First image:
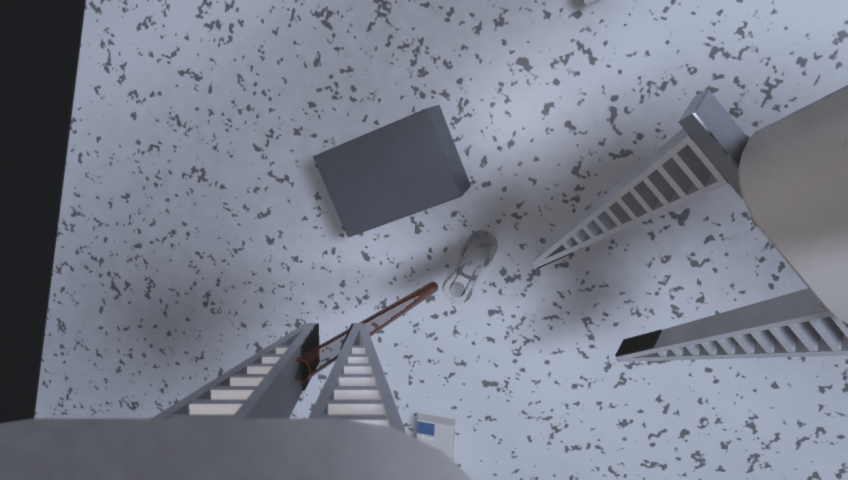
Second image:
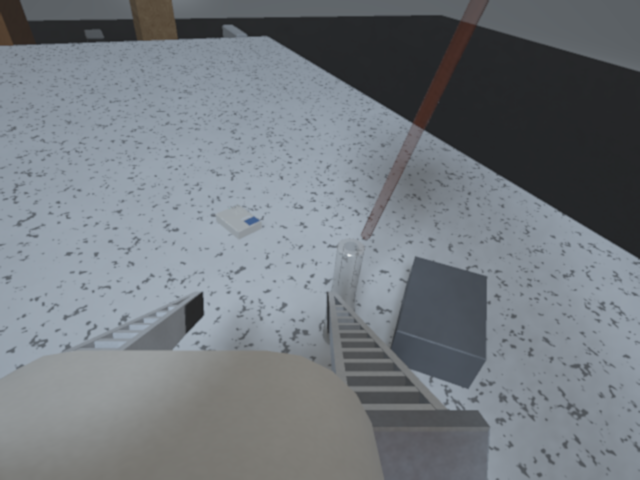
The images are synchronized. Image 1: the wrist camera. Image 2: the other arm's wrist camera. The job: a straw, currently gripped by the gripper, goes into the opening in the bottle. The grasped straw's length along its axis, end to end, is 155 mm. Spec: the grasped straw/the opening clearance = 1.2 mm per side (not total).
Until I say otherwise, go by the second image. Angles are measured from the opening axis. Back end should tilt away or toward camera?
away

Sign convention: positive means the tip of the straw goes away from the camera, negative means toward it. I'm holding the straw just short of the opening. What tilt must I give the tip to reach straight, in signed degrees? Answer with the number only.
-9

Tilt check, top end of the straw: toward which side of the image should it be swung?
Left

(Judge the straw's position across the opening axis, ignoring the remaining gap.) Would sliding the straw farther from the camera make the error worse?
Yes

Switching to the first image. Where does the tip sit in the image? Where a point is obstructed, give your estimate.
(432,287)

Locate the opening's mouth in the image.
(457,289)

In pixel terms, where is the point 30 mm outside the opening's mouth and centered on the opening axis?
(443,314)

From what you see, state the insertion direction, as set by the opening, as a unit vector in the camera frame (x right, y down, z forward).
[0.25, -0.27, 0.93]

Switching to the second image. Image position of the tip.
(365,235)

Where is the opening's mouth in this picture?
(351,246)

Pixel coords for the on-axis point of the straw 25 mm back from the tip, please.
(381,203)

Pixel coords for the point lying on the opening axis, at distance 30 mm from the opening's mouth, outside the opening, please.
(359,197)

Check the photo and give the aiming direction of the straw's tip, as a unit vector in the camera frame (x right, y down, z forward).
[-0.22, 0.63, 0.75]

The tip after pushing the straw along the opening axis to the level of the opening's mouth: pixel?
(365,237)

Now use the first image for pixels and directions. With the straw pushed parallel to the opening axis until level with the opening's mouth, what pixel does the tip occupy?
(433,286)
